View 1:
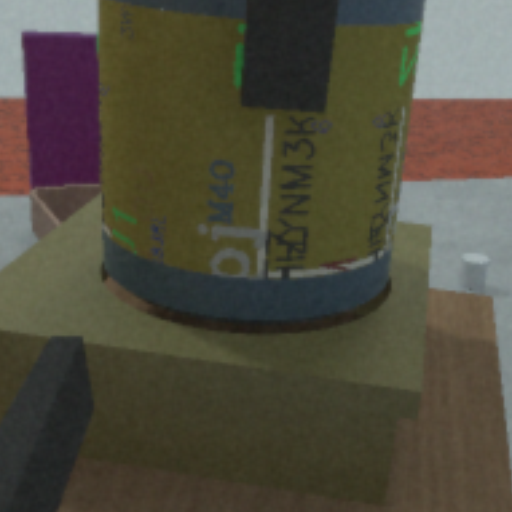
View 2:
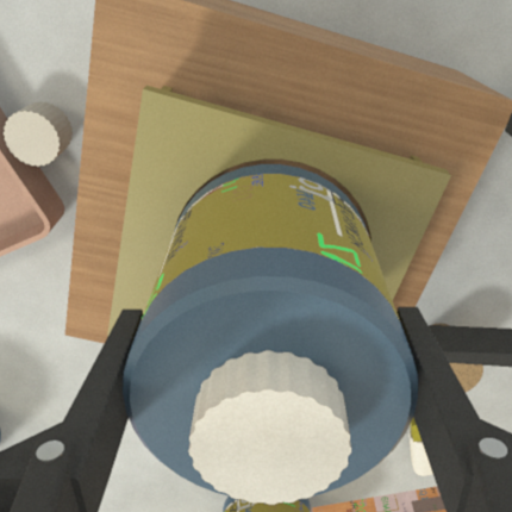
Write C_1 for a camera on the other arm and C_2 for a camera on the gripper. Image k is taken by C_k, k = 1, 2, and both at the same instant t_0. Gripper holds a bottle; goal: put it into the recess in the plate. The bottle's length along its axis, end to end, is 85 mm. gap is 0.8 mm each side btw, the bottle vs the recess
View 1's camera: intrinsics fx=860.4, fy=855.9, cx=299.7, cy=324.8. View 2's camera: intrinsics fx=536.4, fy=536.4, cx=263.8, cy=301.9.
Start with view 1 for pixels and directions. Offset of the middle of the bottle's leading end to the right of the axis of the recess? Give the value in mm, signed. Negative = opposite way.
0
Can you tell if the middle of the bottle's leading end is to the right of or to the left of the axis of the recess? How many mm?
0 mm
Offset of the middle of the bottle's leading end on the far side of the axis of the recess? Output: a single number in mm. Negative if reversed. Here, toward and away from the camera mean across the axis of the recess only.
1
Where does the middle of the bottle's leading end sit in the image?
(247, 267)
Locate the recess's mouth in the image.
(247, 269)
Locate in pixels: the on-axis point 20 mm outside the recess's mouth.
(252, 187)
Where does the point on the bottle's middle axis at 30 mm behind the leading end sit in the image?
(254, 141)
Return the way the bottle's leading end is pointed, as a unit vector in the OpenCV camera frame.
[-0.08, 0.90, 0.43]
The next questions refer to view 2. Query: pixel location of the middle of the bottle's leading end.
(270, 258)
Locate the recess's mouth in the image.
(271, 257)
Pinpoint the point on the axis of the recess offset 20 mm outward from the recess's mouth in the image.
(272, 287)
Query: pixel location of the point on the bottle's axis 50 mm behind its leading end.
(270, 346)
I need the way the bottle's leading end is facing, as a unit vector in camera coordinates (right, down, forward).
[0.01, -0.53, 0.85]
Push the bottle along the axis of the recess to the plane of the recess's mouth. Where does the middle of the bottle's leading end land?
(270, 257)
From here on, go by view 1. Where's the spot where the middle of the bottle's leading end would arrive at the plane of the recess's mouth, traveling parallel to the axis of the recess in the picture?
(247, 269)
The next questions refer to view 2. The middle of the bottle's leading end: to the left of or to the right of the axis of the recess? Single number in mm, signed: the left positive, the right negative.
1
